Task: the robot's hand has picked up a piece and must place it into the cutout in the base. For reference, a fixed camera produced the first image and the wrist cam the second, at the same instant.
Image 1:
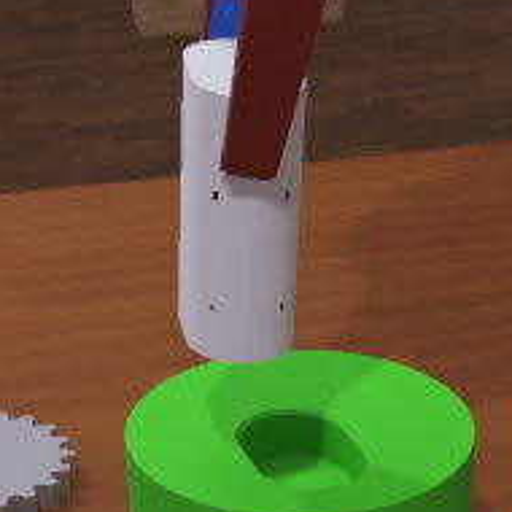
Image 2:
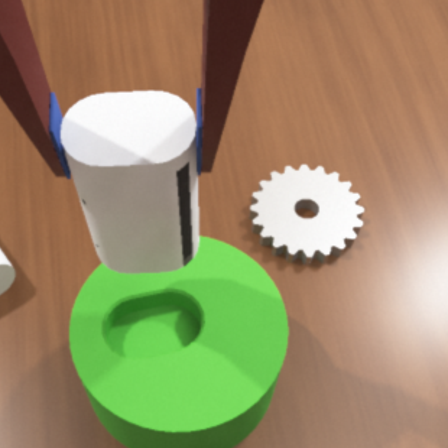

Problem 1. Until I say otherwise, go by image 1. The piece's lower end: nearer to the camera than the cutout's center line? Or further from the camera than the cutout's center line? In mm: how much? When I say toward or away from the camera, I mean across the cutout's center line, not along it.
nearer, 2.3 mm
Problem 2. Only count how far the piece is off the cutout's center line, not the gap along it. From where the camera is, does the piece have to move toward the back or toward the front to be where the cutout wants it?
back
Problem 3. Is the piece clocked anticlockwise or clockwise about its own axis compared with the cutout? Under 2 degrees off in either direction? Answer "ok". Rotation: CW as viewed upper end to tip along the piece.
clockwise
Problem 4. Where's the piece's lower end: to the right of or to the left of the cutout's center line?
left
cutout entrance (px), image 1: (302, 447)
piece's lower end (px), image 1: (235, 326)
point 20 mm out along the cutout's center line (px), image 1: (301, 365)
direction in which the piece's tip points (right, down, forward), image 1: [-0.10, 0.84, 0.53]
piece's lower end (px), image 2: (147, 242)
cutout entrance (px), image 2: (153, 323)
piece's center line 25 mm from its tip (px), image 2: (140, 199)
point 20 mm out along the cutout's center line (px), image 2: (149, 296)
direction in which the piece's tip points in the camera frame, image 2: [0.05, 0.40, 0.92]
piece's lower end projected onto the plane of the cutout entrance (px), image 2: (152, 288)
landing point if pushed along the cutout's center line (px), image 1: (239, 453)
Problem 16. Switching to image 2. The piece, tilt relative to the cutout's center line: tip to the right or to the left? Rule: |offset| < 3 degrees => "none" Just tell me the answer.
none
